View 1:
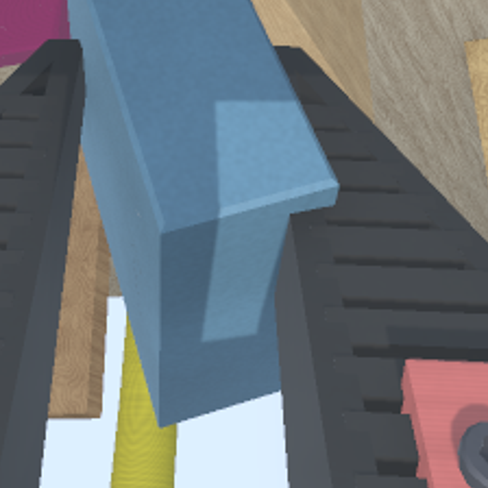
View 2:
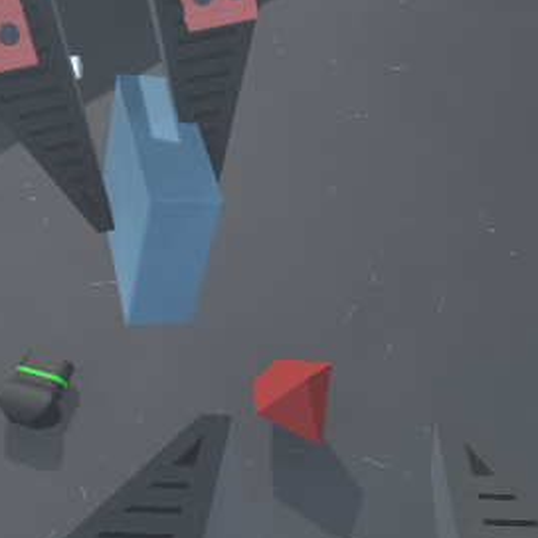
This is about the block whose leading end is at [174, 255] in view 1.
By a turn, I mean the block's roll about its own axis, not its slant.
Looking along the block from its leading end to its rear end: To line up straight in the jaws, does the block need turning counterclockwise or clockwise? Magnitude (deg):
Counterclockwise, 18°
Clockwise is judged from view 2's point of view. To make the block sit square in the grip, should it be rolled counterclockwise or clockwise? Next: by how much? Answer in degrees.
Counterclockwise, 18°
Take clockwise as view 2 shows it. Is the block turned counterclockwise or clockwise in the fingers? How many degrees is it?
Clockwise, 18°
